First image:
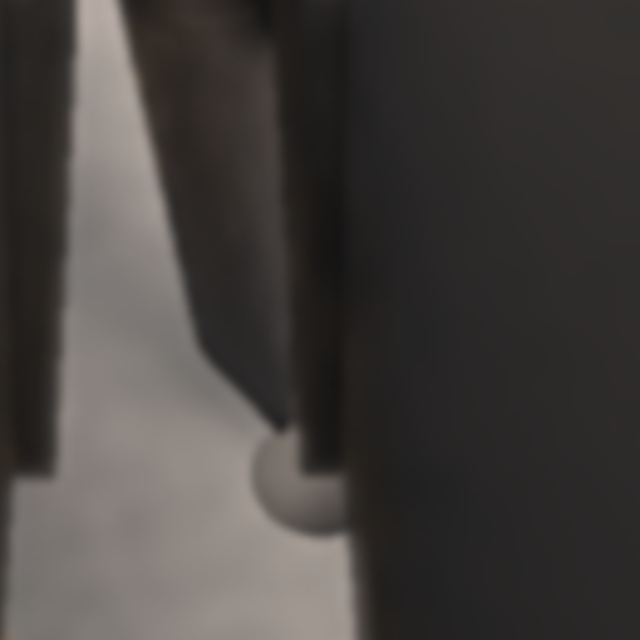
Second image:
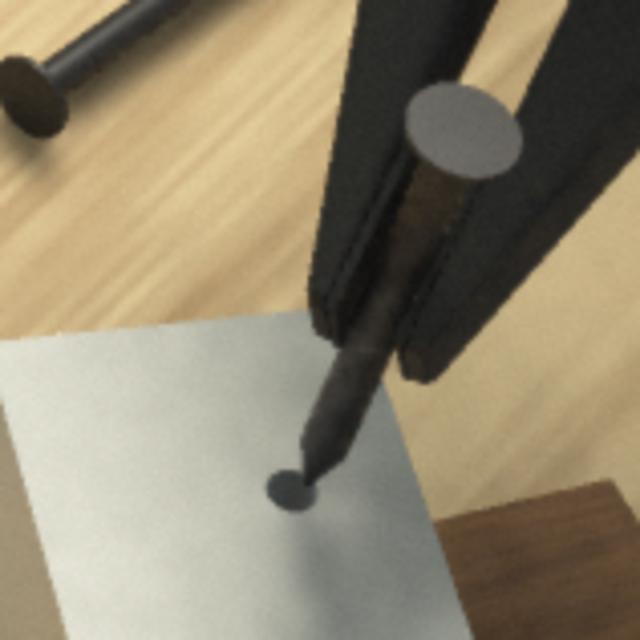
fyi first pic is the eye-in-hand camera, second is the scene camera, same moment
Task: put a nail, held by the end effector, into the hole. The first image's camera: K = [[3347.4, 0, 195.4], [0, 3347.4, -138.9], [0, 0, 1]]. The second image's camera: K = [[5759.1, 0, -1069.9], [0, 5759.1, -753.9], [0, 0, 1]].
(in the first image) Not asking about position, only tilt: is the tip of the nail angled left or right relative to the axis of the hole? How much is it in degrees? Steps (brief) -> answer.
Tip at (282, 426)
20 mm back along its center line: (227, 153)
If it were straight, that would be at (304, 144)
The difference has a component of 75.8 px left
At about 27.08 px/mm, that's 75.8 / 27.08 = 2.8 mm
Its rear end leans asin(2.8 / 20) = 8° that way, so its tip points right
Answer: Right, 8 deg

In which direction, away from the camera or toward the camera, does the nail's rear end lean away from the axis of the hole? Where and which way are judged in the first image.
Toward

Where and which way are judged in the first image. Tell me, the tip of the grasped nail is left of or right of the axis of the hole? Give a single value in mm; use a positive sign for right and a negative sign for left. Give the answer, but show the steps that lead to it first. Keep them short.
Tip at (282, 426), hole at (319, 476)
Gap along the axis ≈ 3.0 mm
Pushed straight in, it lands at (279, 464)
Its miss has a component of 41.6 px left
Scale that way ≈ 23.77 px/mm
Offset = 41.6 / 23.77 = 1.8 mm
Answer: -1.8

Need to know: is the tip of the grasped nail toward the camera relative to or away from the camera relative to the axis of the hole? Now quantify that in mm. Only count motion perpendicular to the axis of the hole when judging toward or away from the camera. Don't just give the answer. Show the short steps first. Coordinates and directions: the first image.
The first image: tip at (282, 426), hole at (319, 476)
The second image: tip at (306, 484), hole at (292, 490)
Let g be the gap along the axis, d the offset away from the first image's camera, and s the offset to the right in the first image
s ≈ -1.8 mm
In the first image it looks 1.8 mm out along the axis: 0.5 g + 0.86 d + 0.01 s = 1.8
In the second image it looks 1.0 mm out along the axis: 0.61 g - 0.74 d + 0.3 s = 1.0
Solving: g = 3.0 mm, d = 0.4 mm
Answer: Away, 0.4 mm
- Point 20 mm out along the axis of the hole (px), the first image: (346, 204)
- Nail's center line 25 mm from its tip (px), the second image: (361, 360)
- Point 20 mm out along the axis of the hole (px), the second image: (310, 382)
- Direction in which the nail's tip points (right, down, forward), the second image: [-0.07, 0.70, 0.71]
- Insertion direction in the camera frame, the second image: [0.05, 0.75, 0.66]
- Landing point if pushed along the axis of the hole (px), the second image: (304, 500)

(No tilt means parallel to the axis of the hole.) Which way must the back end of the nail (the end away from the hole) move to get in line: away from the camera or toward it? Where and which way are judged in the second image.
Away from the camera

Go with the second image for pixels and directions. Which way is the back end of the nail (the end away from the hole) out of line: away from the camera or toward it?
Toward it

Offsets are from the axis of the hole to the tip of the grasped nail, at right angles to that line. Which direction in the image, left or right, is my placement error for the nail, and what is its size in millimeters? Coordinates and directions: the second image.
Right, 1.5 mm

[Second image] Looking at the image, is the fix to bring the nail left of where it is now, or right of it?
The fix is to bring it left.
